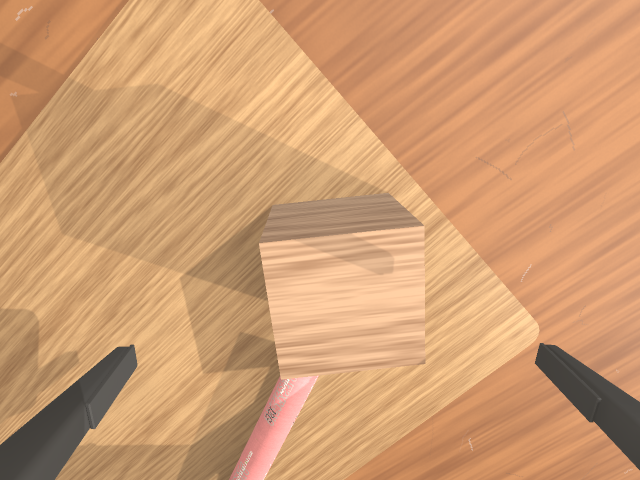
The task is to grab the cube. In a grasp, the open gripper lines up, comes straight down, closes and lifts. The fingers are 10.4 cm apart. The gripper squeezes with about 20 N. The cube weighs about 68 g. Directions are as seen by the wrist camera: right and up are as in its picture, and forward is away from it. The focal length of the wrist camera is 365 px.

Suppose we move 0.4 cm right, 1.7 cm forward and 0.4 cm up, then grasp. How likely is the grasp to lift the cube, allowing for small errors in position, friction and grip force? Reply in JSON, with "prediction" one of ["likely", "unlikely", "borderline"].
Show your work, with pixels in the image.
Open fingertips: (180, 324) and (518, 323)
Their height above the table: 5.2 cm
Way in: clear.
Between the pads: nothing. They close 0.3 cm short of it.
Answer: {"prediction": "unlikely"}
